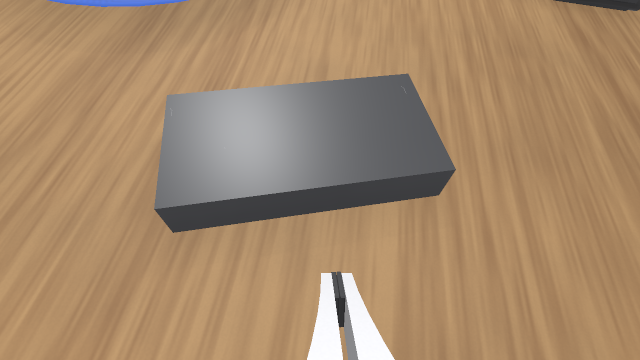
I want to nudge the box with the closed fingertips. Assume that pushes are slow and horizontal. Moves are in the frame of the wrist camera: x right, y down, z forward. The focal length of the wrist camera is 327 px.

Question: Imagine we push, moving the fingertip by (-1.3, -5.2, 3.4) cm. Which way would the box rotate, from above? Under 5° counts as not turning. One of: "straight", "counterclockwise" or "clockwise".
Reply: straight

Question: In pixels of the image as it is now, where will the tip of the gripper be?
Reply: (302, 144)

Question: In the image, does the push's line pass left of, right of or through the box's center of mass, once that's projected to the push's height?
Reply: Through it

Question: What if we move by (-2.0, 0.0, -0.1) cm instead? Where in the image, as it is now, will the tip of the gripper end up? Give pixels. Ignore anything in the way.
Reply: (275, 286)

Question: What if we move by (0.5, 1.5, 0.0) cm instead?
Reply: (349, 328)
